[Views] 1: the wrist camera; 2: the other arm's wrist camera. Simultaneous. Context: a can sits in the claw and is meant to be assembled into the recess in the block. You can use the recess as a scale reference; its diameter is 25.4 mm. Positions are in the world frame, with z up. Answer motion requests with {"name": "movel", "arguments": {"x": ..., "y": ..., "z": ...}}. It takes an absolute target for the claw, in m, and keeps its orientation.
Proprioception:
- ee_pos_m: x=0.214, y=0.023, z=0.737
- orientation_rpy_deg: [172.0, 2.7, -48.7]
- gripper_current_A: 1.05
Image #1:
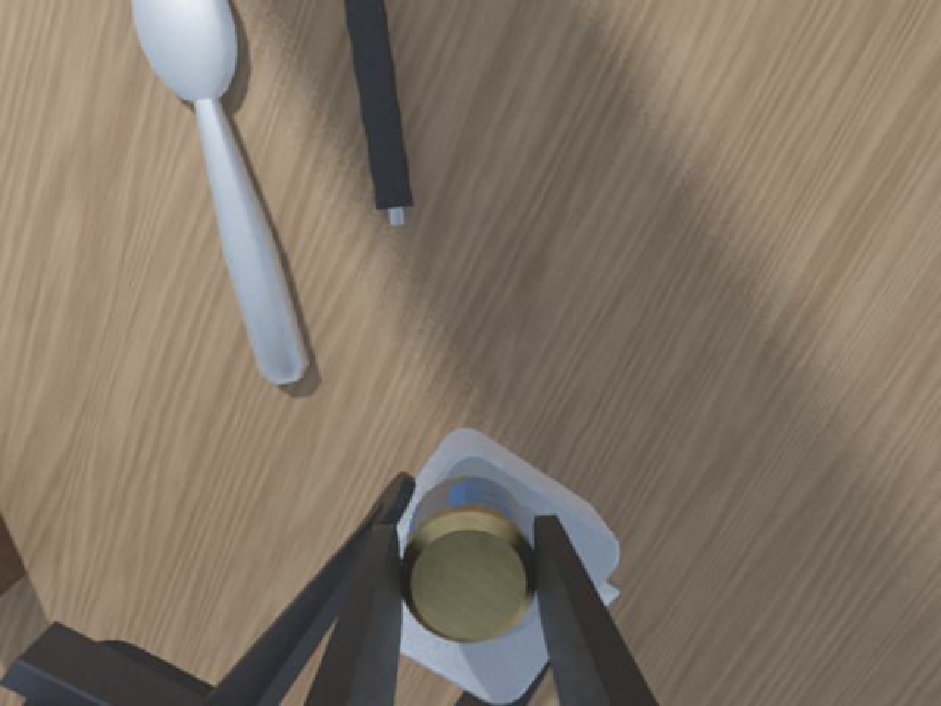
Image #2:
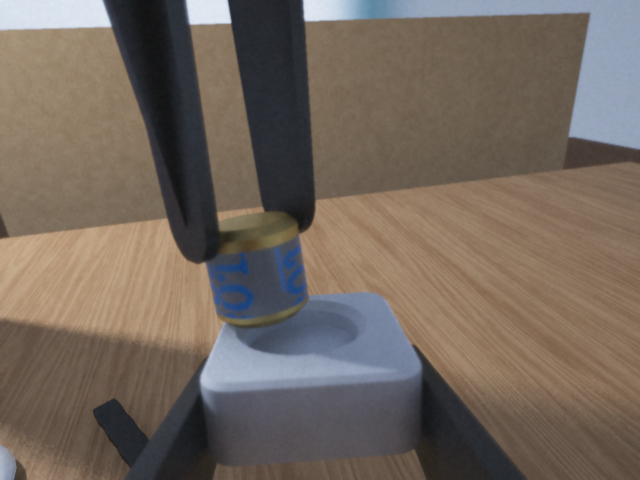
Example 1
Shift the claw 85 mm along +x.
{"name": "movel", "arguments": {"x": 0.299, "y": 0.023, "z": 0.737}}
